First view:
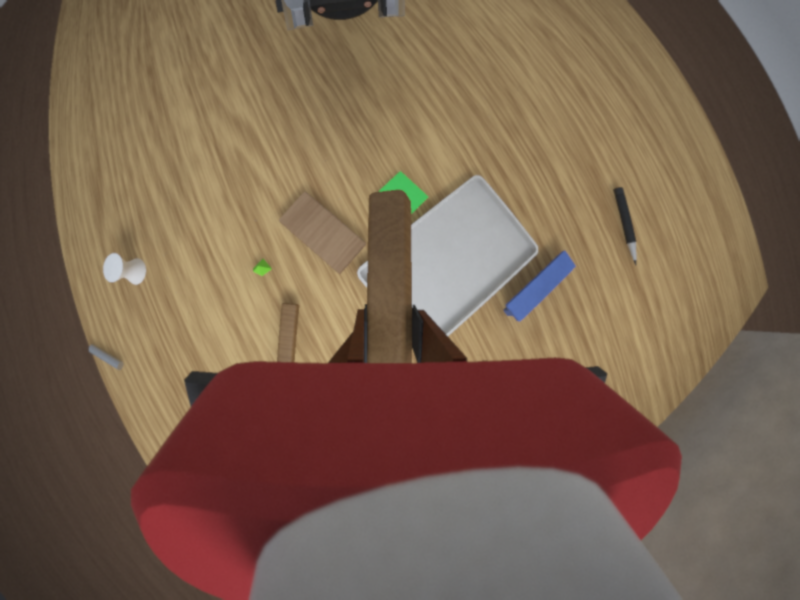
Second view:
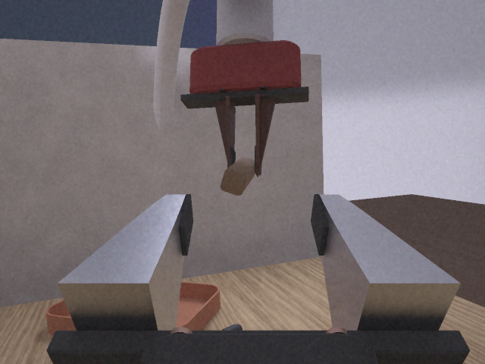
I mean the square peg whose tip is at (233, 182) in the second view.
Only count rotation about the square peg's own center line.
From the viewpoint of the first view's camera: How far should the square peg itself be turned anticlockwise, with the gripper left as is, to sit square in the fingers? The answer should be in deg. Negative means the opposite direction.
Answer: -20
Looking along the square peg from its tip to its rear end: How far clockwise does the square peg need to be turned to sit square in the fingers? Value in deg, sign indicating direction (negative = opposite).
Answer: -20
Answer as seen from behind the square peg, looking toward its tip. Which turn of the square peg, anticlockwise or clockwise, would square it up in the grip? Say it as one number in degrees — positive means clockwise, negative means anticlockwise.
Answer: 20
